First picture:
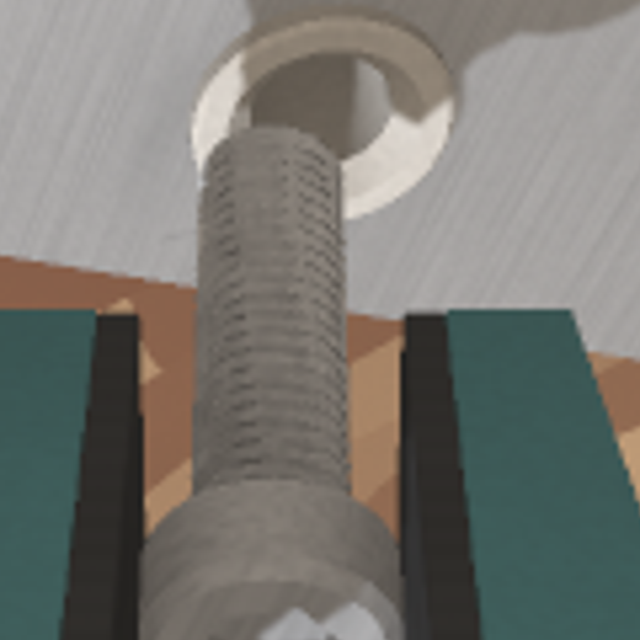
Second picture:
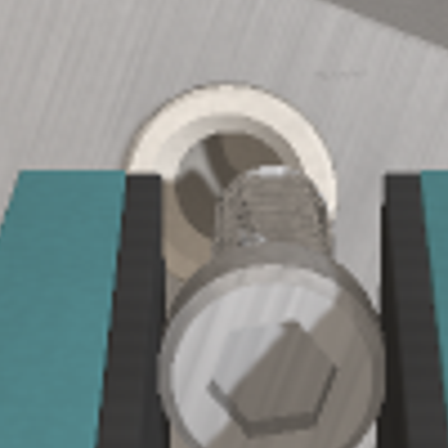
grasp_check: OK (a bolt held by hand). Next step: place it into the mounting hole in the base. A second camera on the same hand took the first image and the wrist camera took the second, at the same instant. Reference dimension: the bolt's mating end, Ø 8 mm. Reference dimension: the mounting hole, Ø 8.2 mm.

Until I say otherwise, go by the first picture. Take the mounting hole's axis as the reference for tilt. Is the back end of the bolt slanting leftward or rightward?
It slants leftward.

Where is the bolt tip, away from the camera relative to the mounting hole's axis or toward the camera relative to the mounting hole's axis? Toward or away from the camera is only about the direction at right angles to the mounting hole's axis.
Toward

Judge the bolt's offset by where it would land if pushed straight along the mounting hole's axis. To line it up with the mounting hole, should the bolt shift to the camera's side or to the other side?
the other side
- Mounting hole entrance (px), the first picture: [325, 129]
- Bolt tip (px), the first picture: [271, 176]
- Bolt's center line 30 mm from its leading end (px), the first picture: [271, 590]
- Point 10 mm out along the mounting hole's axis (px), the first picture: [357, 249]
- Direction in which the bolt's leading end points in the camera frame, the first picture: [0.00, -0.72, 0.70]
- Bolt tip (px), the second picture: [272, 219]
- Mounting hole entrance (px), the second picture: [228, 193]
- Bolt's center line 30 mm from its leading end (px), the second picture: [272, 356]
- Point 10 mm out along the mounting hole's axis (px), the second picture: [201, 227]
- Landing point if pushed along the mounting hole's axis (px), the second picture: [282, 205]
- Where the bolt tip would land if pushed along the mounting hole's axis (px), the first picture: [259, 126]
